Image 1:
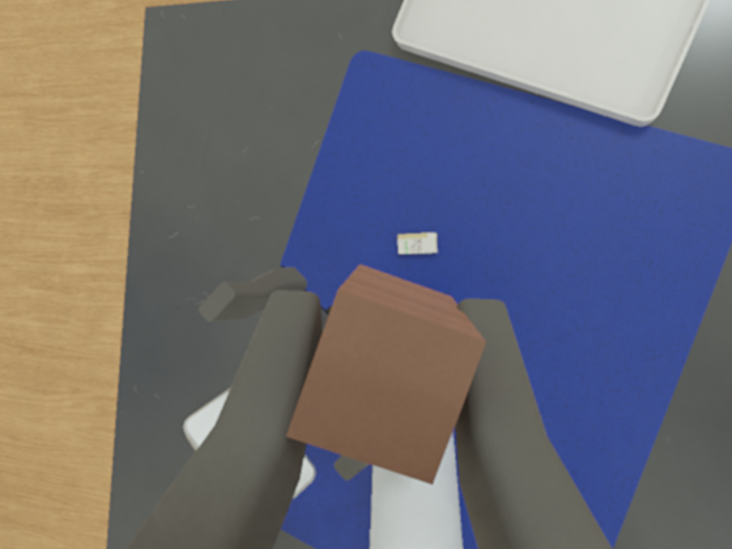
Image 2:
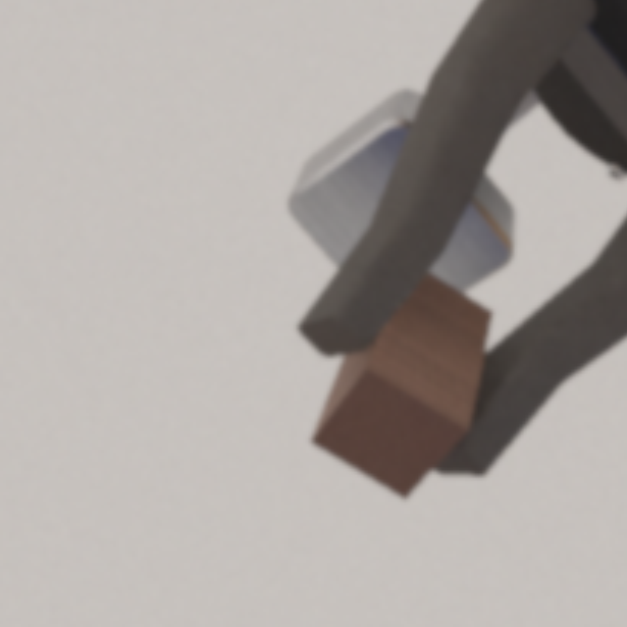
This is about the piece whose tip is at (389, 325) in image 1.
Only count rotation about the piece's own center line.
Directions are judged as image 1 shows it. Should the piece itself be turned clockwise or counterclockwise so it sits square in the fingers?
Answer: Counterclockwise
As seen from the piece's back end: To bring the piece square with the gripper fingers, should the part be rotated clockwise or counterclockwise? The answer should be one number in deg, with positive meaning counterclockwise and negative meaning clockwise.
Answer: 17
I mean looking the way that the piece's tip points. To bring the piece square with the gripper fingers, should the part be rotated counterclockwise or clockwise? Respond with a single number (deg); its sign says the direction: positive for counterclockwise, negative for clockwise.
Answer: 17
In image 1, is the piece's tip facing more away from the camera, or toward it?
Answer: Away
